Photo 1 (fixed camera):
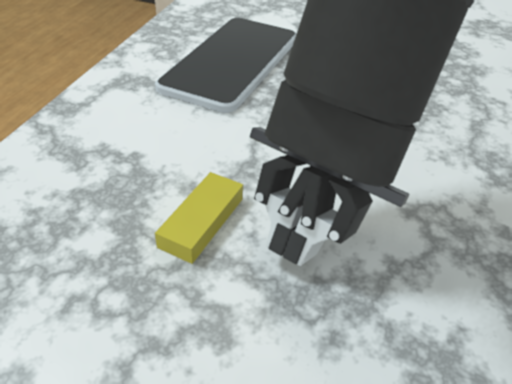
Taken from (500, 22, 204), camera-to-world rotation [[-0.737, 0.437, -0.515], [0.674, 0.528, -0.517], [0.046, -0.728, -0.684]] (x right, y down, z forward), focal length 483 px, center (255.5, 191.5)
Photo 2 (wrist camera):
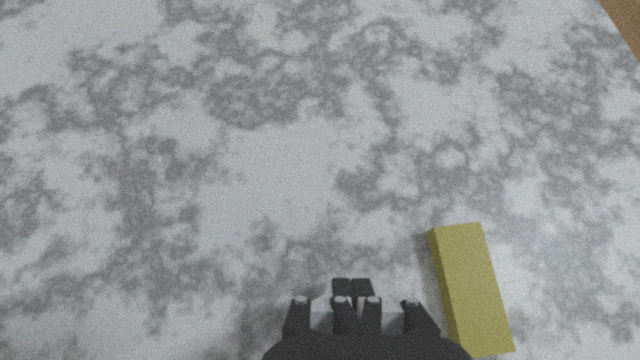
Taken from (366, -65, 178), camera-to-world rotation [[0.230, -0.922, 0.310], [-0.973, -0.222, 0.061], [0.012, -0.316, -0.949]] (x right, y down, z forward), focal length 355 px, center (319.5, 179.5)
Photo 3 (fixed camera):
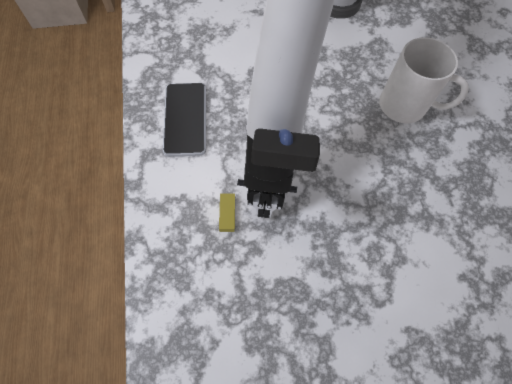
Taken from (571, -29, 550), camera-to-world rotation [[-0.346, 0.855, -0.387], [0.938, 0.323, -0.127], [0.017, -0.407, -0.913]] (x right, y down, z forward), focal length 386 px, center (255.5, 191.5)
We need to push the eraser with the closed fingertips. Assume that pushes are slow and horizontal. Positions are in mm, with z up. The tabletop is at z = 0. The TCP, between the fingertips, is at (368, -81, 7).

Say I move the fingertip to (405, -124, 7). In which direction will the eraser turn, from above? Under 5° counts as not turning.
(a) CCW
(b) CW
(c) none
b
